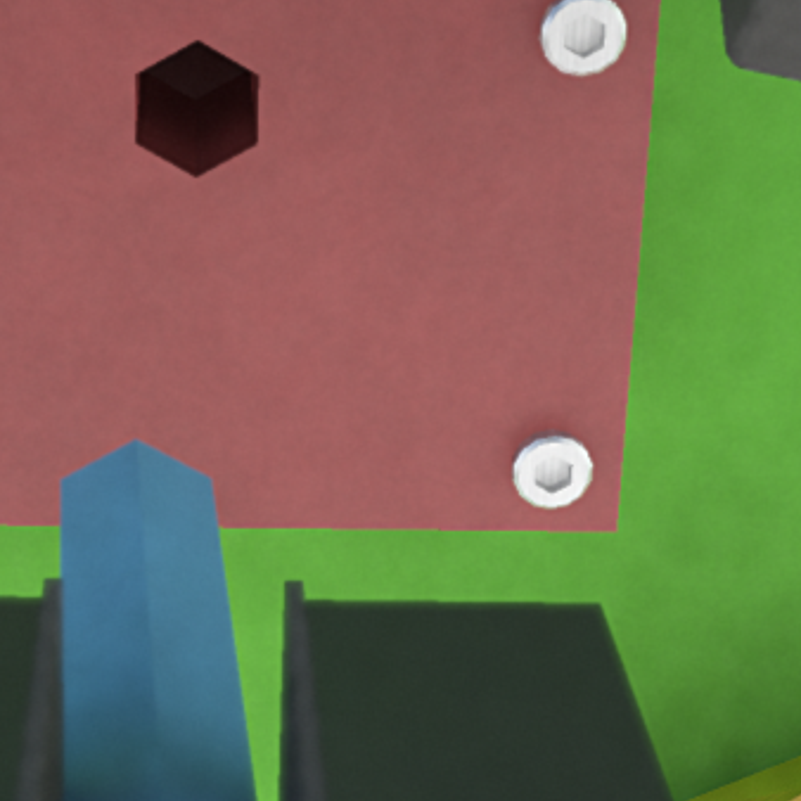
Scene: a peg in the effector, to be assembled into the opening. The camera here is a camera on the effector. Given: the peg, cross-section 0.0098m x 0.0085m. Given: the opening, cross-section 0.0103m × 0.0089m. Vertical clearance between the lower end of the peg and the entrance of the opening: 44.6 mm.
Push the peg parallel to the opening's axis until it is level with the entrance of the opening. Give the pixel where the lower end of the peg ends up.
(147, 273)

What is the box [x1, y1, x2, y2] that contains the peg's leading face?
[60, 443, 211, 591]

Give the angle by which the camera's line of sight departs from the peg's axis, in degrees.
25

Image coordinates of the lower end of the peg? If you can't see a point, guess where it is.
(135, 518)

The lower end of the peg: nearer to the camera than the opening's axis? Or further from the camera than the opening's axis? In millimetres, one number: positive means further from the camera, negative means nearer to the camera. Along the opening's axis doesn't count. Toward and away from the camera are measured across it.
12.5

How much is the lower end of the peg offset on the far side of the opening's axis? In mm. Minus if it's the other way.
12.5

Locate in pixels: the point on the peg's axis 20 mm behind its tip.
(147, 691)

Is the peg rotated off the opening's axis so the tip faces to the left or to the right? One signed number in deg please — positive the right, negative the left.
-3

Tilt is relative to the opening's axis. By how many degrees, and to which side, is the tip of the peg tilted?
3° to the left

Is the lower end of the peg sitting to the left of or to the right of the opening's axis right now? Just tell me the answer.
Left

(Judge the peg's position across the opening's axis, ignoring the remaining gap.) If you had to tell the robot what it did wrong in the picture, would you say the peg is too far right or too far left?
I'd say it's too far left.

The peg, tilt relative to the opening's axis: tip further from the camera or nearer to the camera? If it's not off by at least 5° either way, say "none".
none
